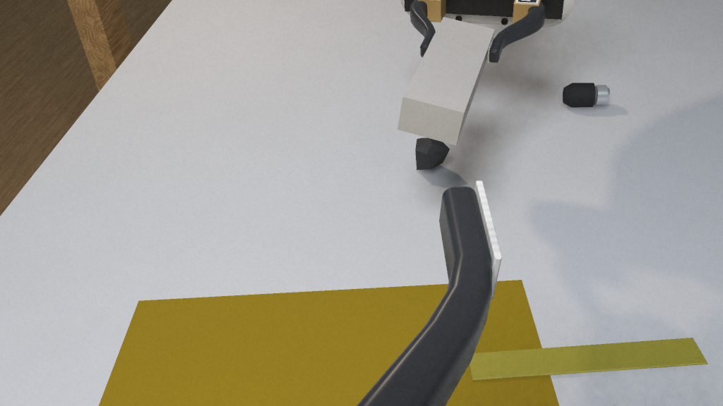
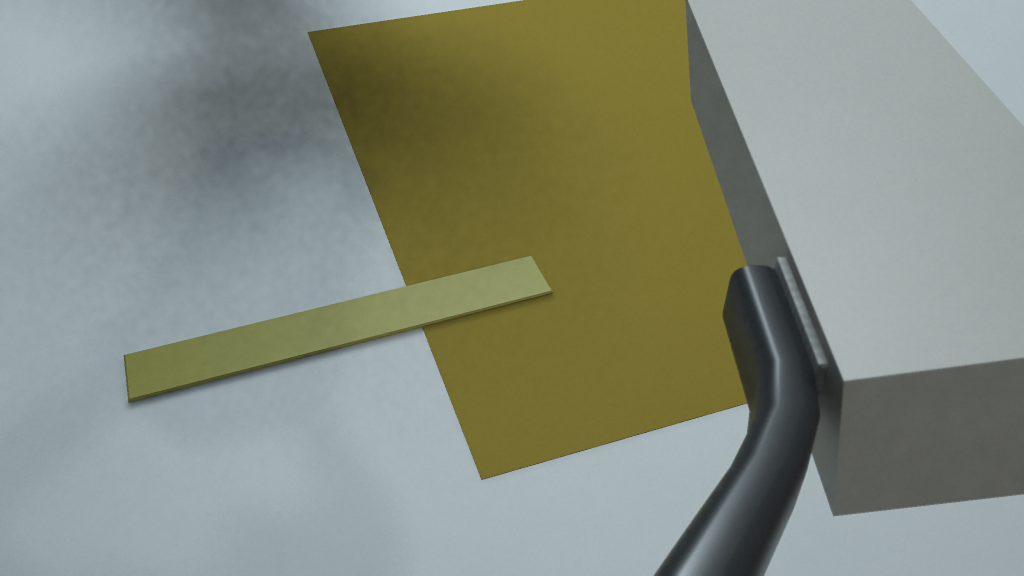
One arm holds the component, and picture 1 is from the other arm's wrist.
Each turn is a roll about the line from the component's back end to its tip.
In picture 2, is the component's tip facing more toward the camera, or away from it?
away
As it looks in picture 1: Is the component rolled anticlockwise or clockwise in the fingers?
clockwise
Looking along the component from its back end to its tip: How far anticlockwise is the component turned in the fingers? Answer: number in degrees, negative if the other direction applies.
11
